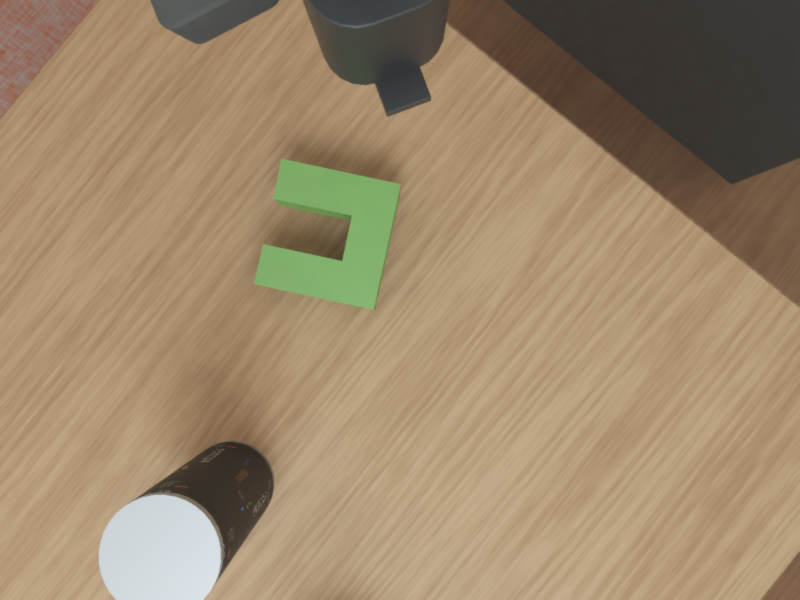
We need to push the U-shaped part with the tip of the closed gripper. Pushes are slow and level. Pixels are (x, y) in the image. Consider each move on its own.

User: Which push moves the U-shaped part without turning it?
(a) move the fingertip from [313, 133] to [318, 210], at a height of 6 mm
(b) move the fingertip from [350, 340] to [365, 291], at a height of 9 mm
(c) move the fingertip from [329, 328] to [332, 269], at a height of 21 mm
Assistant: (c)

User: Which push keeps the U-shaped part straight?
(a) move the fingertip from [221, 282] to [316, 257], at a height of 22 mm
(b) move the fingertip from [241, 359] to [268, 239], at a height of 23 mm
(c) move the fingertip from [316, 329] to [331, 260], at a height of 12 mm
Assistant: (c)
